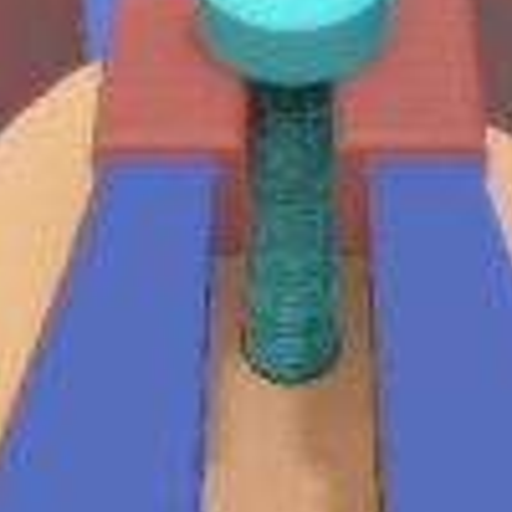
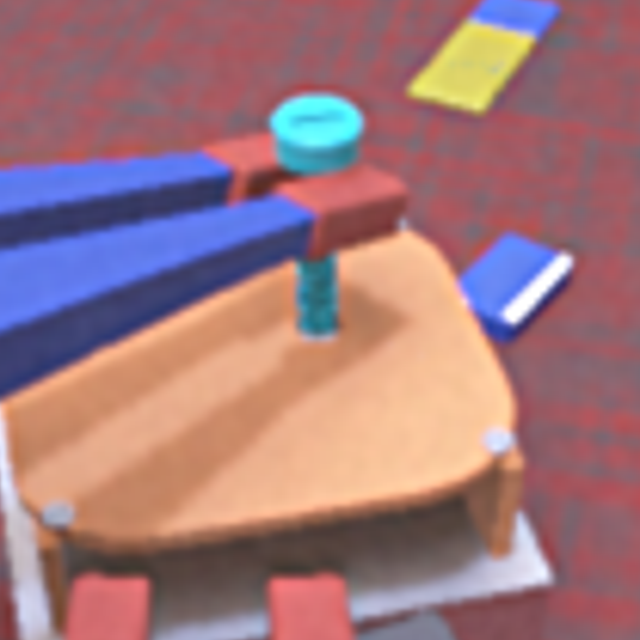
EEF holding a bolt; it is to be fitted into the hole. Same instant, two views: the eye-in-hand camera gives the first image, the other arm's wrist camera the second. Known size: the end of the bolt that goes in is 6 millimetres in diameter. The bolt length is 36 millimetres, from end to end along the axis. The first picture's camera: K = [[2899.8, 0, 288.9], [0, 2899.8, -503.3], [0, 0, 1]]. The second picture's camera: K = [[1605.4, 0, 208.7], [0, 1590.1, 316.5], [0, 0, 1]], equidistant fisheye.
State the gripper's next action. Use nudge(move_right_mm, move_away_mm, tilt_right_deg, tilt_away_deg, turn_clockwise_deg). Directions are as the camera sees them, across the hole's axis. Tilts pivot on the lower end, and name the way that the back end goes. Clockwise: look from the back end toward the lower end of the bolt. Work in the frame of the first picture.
nudge(0.2, -0.1, 0, 0, 0)
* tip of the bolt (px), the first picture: [288, 339]
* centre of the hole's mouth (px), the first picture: [291, 342]
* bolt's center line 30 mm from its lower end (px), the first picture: [291, 14]
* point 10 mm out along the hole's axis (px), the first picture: [291, 241]
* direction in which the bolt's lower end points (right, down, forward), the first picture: [0.00, 0.80, 0.60]
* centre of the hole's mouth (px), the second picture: [317, 326]
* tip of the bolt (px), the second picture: [317, 325]
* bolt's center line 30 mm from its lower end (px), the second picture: [317, 153]
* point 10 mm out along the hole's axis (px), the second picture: [317, 272]
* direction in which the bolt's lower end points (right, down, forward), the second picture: [0.04, 0.77, 0.64]
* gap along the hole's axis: 0.2 mm
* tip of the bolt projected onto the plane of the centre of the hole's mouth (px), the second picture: [317, 326]
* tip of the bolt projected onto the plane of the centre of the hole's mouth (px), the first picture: [288, 341]
